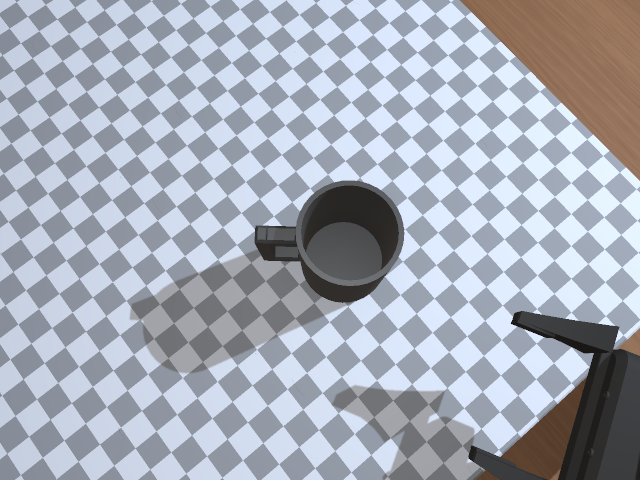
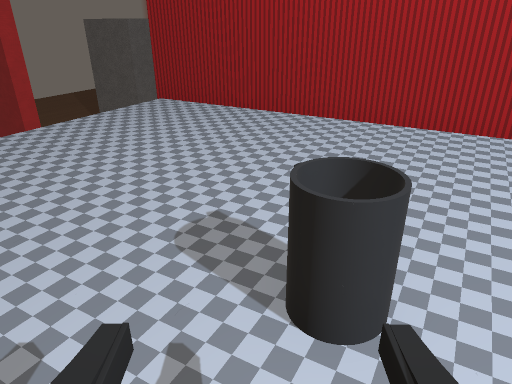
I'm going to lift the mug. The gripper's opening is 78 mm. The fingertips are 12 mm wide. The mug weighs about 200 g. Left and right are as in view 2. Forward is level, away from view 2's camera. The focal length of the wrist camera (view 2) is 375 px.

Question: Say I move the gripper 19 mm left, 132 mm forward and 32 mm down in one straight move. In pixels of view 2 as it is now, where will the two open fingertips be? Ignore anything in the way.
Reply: (170, 220) and (286, 220)

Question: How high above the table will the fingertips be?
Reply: 58 mm

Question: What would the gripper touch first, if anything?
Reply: The mug

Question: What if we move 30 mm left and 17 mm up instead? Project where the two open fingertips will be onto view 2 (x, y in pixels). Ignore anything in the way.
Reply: (23, 292) and (287, 293)

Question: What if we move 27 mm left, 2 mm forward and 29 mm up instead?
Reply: (26, 256) and (297, 257)
